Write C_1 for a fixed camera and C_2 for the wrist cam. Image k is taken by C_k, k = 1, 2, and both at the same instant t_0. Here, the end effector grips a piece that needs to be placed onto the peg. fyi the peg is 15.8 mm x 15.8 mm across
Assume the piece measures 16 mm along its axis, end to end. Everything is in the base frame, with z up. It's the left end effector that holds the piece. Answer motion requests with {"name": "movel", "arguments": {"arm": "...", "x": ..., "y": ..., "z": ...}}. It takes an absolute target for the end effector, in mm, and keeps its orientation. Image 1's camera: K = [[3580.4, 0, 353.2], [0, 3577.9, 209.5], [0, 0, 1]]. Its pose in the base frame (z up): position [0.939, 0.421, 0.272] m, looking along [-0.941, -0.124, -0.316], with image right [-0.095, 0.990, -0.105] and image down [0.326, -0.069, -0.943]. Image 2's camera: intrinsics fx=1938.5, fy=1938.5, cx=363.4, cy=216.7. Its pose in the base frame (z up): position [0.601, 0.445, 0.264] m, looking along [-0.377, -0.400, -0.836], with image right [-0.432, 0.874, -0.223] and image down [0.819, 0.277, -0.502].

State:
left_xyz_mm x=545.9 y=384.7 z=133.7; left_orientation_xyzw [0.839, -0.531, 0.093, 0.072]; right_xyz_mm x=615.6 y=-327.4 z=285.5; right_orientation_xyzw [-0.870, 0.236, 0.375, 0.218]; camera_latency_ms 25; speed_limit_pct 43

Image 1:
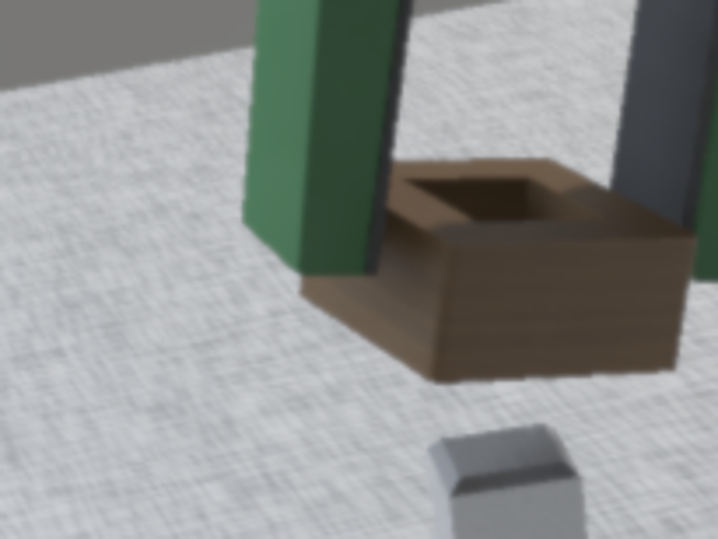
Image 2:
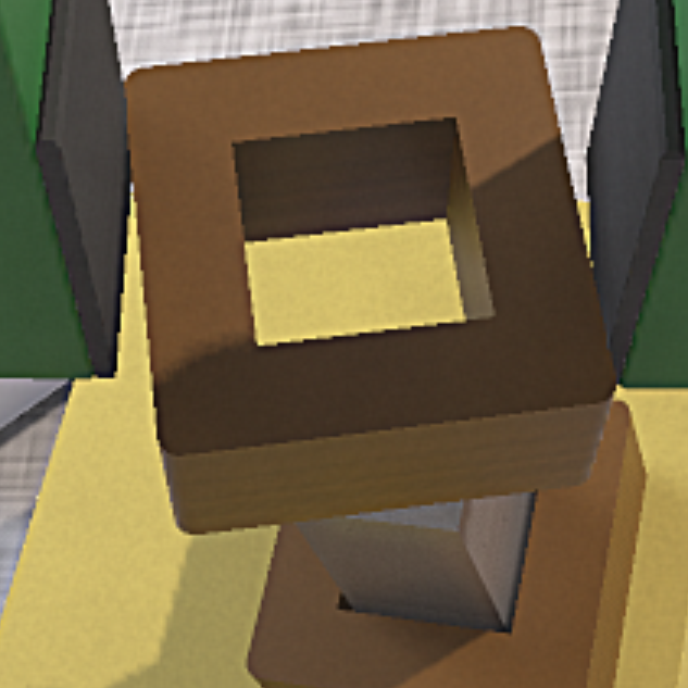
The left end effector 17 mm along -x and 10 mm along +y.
{"name": "movel", "arguments": {"arm": "left", "x": 528.9, "y": 394.7, "z": 133.7}}
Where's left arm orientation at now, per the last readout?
[0.839, -0.531, 0.093, 0.072]
